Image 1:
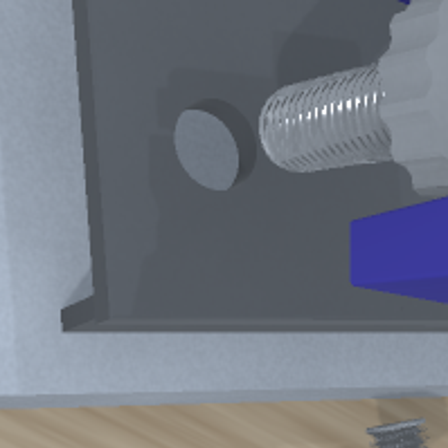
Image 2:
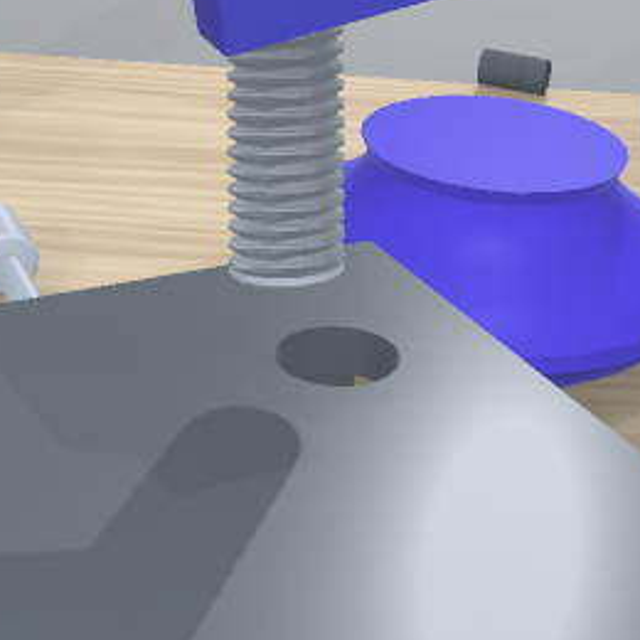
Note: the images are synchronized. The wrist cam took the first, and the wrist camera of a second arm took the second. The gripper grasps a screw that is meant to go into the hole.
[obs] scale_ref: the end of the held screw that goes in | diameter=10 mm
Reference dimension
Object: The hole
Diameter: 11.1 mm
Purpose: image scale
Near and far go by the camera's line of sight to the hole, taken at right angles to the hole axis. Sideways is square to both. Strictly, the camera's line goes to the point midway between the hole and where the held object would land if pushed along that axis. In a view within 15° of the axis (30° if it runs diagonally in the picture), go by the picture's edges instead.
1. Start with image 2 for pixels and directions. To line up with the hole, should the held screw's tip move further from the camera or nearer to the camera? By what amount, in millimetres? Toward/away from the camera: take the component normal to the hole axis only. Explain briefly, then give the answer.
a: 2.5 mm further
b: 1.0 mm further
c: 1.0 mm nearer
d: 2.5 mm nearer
Image 2: tip at (287, 272), hole at (337, 355)
Image 1: tip at (293, 129), hole at (216, 144)
Let g be the gap along the axis, d the offset away from image 2's camera, and s the offset to the right in image 2
s ≈ -4.9 mm
In image 2 it looks 6.8 mm out along the axis: 0.88 g + 0.47 d + 0.01 s = 6.8
In image 1 it looks 8.7 mm out along the axis: 0.52 g - 0.73 d - 0.44 s = 8.7
Solving: g = 9.1 mm, d = -2.5 mm
Answer: a

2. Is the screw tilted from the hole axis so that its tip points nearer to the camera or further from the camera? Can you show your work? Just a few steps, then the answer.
If it were straight, the screw would be seen about 65° from end-on
It's seen about 73° from end-on
Its rear end leans 73 - 65 = 8° further from the camera, so its tip points nearer to the camera
Answer: Nearer

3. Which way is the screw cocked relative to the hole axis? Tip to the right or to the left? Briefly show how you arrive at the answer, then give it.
Tip at (287, 272)
10 mm back along its center line: (286, 157)
If it were straight, that would be at (296, 163)
The difference has a component of 10.4 px to the left
At about 12.17 px/mm, that's 10.4 / 12.17 = 0.9 mm
Its rear end leans asin(0.9 / 10) = 5° that way, so its tip points to the right
Answer: Right
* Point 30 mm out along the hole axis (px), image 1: (351, 65)
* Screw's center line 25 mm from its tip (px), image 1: (419, 105)
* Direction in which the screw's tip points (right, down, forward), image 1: [-0.48, -0.16, 0.86]
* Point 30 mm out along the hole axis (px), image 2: (367, 35)
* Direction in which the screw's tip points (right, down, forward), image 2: [-0.03, 0.99, 0.16]
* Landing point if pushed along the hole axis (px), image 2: (279, 366)
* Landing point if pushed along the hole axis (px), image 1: (256, 149)

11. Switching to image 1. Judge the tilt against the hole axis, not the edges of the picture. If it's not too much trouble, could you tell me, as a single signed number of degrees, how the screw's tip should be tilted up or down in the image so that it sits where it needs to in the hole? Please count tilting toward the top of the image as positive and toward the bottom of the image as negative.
-9°

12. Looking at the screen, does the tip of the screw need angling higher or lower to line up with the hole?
Lower

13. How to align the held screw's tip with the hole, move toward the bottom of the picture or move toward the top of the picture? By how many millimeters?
Up, 2.9 mm

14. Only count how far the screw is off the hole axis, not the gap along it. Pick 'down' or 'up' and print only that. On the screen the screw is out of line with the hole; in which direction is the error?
down
